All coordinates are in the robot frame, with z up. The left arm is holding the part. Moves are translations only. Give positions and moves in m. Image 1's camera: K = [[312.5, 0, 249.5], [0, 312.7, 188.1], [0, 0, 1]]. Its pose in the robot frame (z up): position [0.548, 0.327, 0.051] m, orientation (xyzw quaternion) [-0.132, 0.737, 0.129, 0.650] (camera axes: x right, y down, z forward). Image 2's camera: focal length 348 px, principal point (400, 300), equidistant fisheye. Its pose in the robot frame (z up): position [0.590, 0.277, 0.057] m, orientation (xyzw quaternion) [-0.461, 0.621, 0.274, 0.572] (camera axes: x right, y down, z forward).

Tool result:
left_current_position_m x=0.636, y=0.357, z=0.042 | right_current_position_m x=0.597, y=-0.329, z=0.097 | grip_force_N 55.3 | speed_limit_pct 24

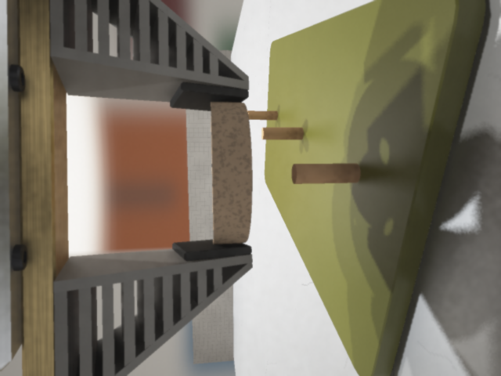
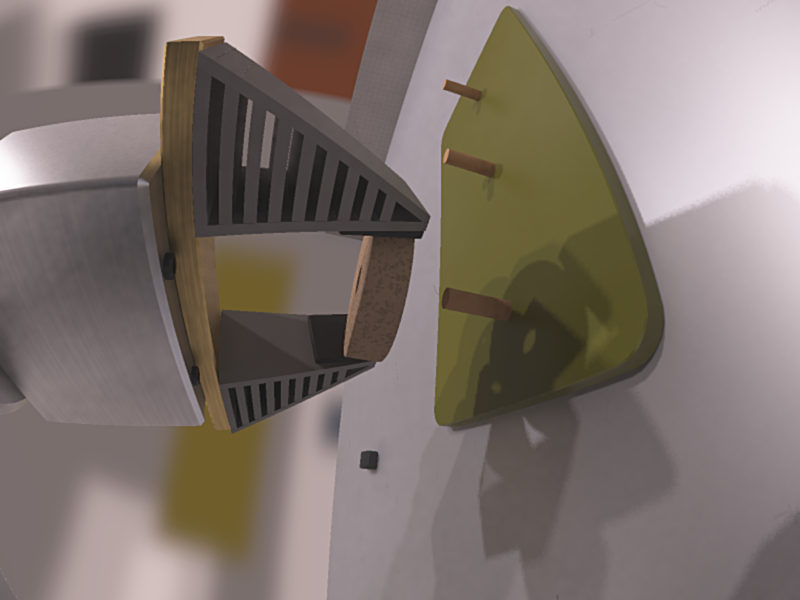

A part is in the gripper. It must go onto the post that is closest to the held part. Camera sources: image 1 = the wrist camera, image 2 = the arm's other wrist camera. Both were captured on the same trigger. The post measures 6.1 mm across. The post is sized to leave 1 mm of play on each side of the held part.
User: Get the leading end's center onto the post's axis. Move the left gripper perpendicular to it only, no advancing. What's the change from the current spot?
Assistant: x=0.000, y=0.000, z=0.000
